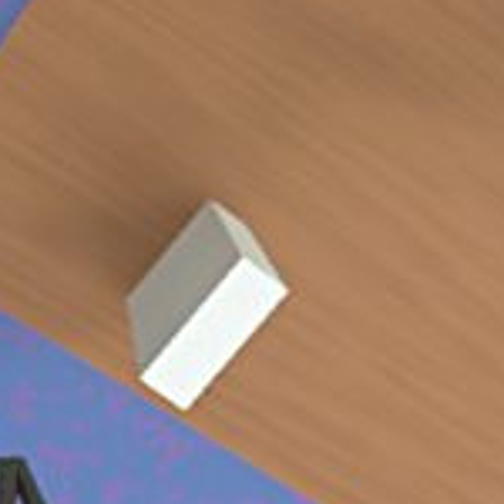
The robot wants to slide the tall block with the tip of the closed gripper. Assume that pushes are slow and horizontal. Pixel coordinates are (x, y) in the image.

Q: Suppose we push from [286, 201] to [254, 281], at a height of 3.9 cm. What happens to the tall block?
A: It slides, and turns clockwise by about 10° (seen from above).
